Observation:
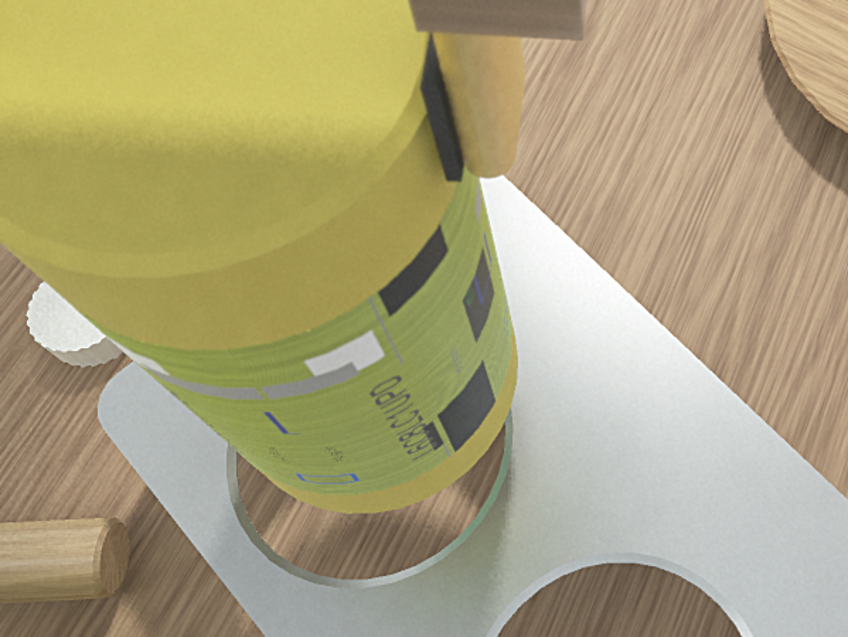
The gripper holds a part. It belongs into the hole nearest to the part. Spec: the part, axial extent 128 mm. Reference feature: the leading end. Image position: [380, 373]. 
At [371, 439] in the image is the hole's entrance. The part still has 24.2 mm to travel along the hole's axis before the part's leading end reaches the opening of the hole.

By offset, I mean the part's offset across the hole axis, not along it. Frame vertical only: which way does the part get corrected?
Toward the bottom
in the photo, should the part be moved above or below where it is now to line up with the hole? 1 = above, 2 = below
2
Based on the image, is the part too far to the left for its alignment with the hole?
No
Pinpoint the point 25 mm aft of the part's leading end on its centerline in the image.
[357, 334]
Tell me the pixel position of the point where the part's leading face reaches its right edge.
[509, 376]
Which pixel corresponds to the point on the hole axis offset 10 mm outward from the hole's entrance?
[363, 427]
